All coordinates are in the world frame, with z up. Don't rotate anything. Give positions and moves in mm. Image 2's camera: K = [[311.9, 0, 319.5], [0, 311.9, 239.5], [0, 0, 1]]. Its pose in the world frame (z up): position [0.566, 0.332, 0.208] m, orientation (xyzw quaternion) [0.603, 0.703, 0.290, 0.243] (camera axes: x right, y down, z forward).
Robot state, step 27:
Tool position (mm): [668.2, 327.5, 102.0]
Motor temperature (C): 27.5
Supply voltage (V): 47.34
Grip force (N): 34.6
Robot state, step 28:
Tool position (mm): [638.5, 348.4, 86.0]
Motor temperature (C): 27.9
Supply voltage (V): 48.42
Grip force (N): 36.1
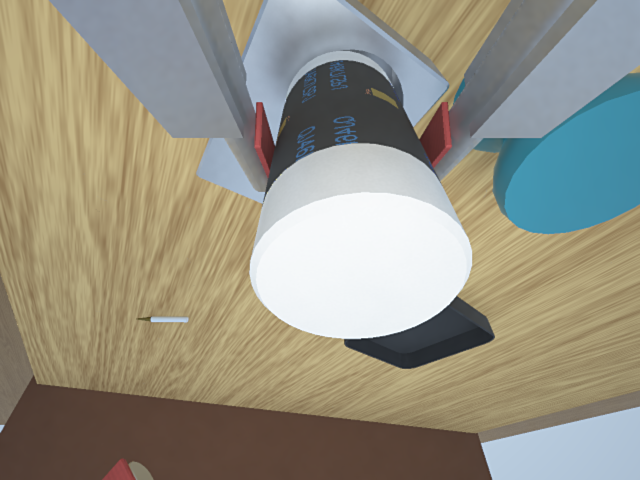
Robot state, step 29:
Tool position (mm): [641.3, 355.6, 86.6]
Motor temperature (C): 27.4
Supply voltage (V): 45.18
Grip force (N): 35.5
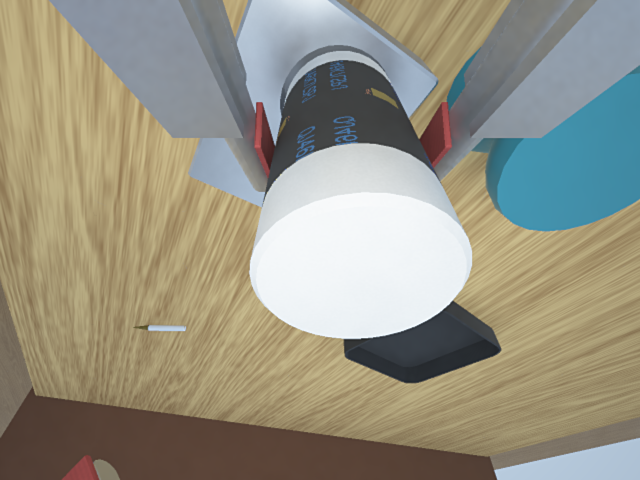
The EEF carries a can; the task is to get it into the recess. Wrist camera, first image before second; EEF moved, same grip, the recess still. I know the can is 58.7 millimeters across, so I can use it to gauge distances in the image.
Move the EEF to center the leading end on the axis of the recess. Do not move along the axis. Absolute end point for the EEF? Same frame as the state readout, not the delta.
[641.4, 354.0, 86.6]
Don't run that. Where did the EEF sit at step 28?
[638.5, 348.4, 86.0]
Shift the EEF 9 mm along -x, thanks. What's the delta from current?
[-9.0, 0.0, 0.0]
